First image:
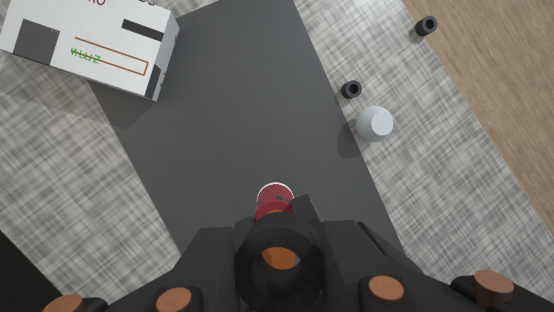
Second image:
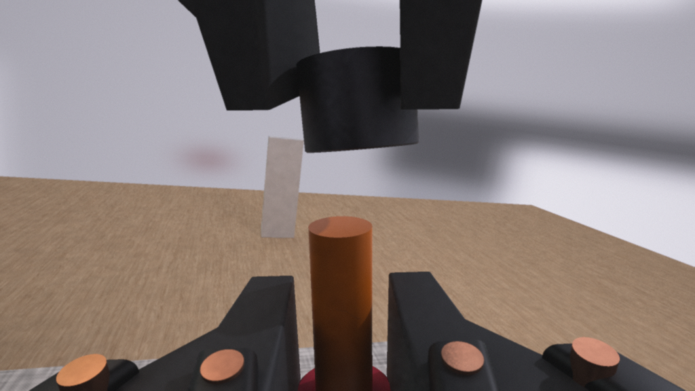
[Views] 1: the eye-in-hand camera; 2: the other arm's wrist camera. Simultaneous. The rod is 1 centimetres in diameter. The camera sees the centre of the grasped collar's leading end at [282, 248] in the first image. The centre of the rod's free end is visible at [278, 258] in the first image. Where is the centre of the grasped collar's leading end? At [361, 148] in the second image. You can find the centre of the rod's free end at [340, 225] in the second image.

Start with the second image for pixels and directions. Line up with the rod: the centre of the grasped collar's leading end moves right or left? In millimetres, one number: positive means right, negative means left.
-4
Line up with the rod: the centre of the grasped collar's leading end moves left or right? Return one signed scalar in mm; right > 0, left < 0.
-4
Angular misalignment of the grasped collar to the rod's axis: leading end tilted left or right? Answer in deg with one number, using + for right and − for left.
4
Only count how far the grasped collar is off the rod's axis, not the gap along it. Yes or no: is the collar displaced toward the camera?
No
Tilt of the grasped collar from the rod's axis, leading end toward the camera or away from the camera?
toward
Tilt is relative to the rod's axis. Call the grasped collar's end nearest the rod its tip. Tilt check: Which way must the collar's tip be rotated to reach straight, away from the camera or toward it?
The tip must be rotated 6° away from the camera.
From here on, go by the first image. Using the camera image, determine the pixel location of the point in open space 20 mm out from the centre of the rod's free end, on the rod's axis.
[279, 300]
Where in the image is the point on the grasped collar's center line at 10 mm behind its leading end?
[279, 264]
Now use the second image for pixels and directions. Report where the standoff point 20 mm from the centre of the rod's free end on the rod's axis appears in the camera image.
[337, 94]
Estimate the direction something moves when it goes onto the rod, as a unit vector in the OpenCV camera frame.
[0.02, 0.97, 0.24]
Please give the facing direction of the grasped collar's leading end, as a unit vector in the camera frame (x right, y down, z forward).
[0.08, 0.99, 0.13]
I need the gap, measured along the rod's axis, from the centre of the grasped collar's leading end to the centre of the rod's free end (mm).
11 mm
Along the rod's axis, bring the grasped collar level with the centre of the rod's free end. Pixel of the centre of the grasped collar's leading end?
[362, 211]
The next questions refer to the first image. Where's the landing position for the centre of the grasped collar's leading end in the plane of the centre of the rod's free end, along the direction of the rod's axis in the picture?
[281, 231]
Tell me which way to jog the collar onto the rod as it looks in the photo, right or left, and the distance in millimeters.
Left, 1 millimeter
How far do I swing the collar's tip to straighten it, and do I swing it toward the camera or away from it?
5°, toward the camera
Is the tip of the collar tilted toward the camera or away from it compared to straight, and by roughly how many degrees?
Away from the camera, 5°
